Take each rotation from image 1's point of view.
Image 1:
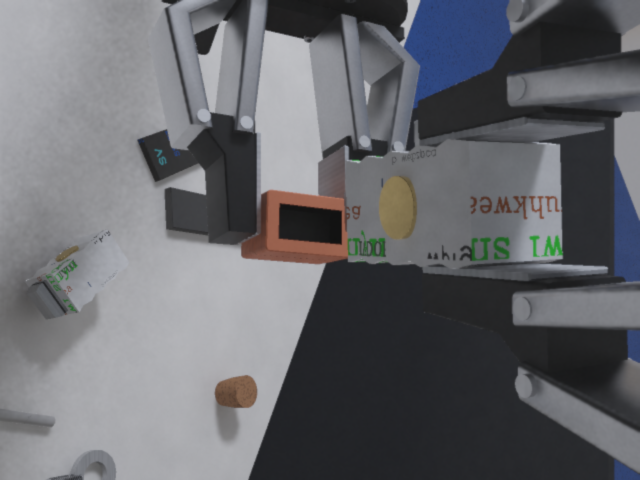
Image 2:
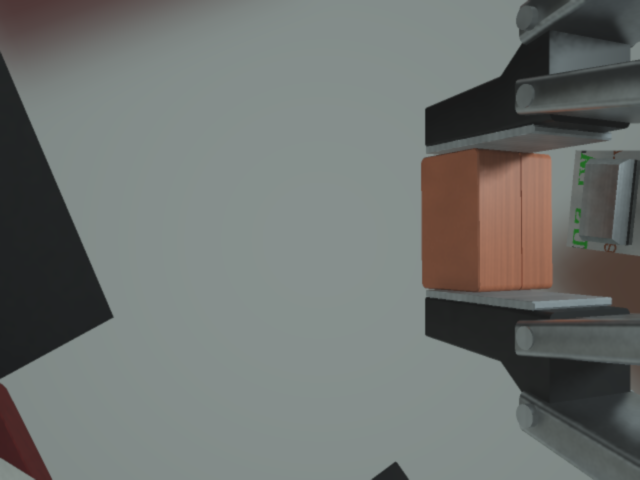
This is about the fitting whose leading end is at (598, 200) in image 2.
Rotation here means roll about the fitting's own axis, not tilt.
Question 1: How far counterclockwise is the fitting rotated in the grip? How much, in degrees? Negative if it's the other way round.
0
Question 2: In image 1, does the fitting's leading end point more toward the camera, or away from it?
away
